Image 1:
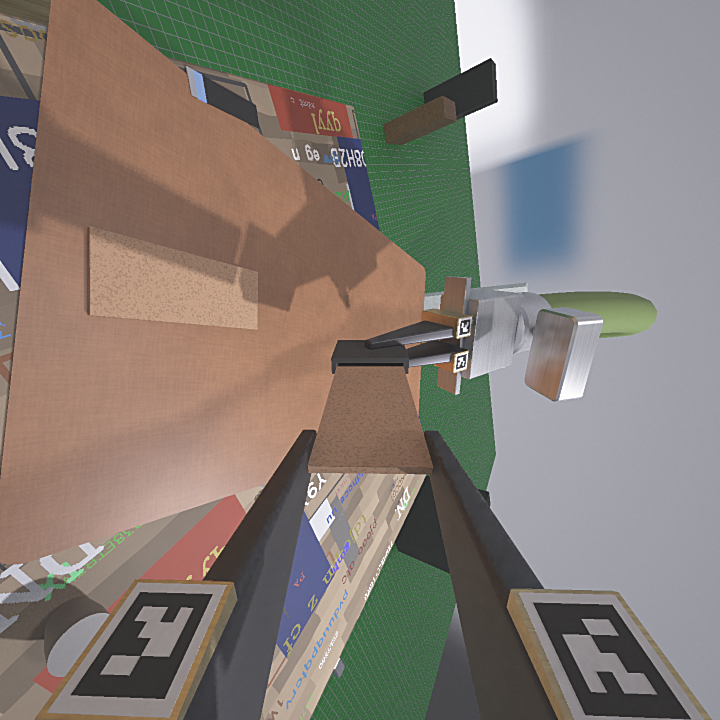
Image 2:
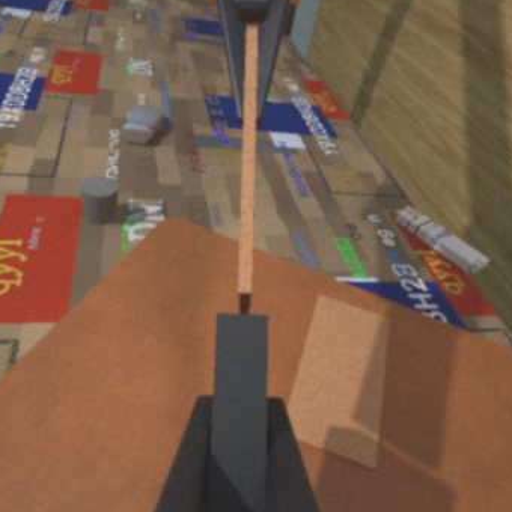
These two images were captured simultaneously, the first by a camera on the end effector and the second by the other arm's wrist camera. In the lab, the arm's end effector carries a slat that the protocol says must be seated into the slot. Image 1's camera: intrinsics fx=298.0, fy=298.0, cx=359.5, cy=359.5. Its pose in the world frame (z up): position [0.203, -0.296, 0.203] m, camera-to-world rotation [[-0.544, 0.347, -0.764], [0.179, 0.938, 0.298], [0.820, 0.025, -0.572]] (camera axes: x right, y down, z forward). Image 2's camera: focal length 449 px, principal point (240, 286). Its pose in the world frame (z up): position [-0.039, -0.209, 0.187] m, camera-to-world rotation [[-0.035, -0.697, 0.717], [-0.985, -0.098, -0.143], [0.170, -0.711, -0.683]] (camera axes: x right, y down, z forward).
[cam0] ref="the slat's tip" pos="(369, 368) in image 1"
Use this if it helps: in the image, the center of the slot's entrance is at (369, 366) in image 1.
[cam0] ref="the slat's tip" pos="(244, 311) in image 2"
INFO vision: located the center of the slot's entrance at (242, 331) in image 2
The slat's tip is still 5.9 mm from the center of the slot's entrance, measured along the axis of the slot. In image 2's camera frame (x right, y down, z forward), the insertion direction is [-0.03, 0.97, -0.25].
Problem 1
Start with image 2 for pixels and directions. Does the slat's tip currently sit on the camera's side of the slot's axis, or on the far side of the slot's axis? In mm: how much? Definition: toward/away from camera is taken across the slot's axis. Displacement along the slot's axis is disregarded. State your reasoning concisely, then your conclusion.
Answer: Image 2: tip at (244, 311), slot at (242, 331)
Image 1: tip at (369, 368), slot at (369, 366)
Let g be the gap along the axis, d the offset away from image 2's camera, and s the offset to the right in image 2
s ≈ 0.3 mm
In image 2 it looks 5.9 mm out along the axis: 0.99 g - 0.15 d = 5.9
In image 1 it looks 0.0 mm across the axis (right is positive): -1.0 d - 0.01 s = 0.0
Solving: g = 6.0 mm, d = 0.0 mm
=> 0.0 mm
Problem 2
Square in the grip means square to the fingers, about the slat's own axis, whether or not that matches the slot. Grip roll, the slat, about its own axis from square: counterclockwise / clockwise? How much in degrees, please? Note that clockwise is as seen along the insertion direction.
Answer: 0°
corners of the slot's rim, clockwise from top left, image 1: (337, 363), (403, 363), (402, 368), (337, 368)
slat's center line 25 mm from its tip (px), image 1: (370, 384)
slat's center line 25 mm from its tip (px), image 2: (246, 230)
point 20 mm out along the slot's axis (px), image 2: (244, 264)
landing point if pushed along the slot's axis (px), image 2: (243, 331)
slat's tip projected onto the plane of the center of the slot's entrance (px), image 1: (369, 365)
